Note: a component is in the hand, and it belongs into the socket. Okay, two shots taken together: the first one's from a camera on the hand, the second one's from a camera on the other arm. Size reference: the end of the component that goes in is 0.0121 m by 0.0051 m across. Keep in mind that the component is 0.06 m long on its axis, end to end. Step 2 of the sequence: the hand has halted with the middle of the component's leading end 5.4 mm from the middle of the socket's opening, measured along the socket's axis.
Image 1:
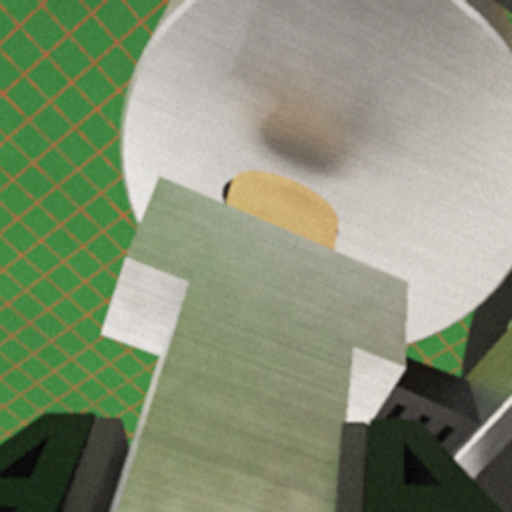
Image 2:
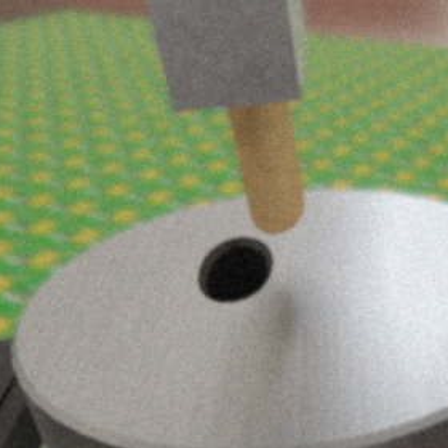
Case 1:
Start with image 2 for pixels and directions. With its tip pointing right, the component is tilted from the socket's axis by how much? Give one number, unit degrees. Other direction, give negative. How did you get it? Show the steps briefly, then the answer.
Tip at [278, 209]
10 mm back along its center line: [257, 98]
If it were straight, that would be at [262, 97]
The difference has a component of 5.6 px left
At about 11.92 px/mm, that's 5.6 / 11.92 = 0.5 mm
Its back end leans asin(0.5 / 10) = 3° that way, so its tip points right
=> 3

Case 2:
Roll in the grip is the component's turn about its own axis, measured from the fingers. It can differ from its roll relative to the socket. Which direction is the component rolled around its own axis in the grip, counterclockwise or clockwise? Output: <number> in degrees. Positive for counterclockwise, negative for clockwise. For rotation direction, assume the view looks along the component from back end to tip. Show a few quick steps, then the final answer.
Across its tip, its midline runs from [252, 211] to [304, 206]
Square in the fingers, that would run from [254, 215] to [301, 202]
So it's rolled about 25° clockwise
=> -25

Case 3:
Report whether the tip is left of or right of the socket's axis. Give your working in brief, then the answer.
Tip at [278, 209], socket at [236, 267]
Gap along the axis ≈ 5.4 mm
Pushed straight in, it lands at [285, 261]
Its miss has a component of 50.0 px right
Scale that way ≈ 10.57 px/mm
Offset = 50.0 / 10.57 = 4.7 mm
=> right
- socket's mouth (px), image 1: [281, 212]
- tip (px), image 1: [286, 199]
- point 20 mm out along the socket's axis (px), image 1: [263, 311]
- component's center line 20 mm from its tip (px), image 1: [263, 310]
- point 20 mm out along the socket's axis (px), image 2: [194, 42]
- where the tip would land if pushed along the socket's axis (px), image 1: [291, 176]

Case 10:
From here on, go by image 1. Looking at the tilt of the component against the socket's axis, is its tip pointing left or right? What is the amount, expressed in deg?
1° right
